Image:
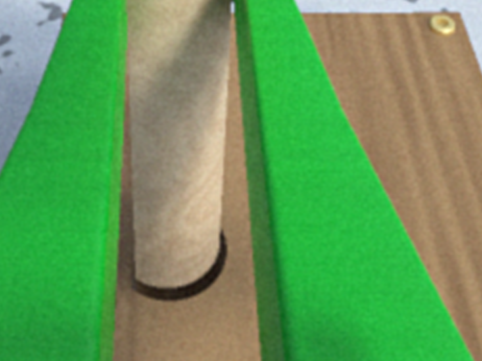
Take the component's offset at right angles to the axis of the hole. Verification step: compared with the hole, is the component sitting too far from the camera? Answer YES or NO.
NO
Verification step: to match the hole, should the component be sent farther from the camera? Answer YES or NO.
YES
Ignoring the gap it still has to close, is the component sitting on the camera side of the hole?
Yes
